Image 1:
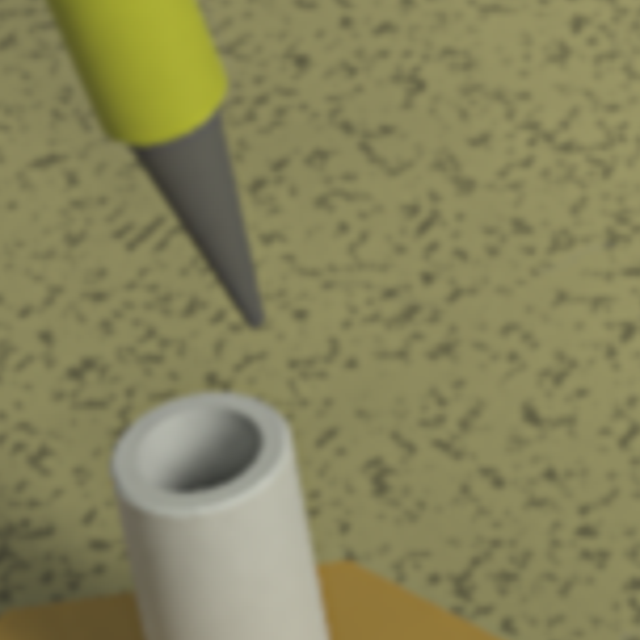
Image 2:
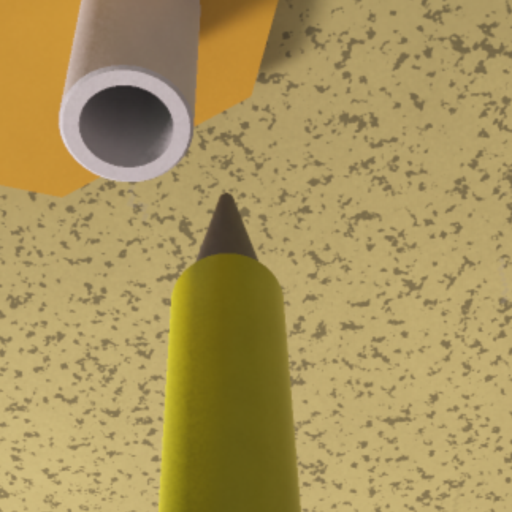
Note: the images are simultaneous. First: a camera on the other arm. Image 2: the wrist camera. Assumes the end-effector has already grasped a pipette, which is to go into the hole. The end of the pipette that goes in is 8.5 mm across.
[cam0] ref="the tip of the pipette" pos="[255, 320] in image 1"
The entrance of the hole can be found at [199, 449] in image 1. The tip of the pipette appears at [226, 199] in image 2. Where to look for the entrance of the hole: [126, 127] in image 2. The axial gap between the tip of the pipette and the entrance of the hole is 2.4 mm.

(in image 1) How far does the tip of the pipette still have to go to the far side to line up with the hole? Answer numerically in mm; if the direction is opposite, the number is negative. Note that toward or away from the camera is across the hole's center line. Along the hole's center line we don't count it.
-11.8

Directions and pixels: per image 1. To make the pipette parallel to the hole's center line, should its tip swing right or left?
left
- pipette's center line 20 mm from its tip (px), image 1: [179, 139]
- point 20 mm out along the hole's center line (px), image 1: [160, 253]
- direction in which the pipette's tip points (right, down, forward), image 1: [0.26, 0.84, 0.48]
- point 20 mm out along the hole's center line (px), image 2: [113, 233]
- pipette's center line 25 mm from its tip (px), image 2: [227, 307]
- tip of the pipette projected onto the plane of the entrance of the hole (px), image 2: [226, 187]
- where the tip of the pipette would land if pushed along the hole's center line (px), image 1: [260, 343]
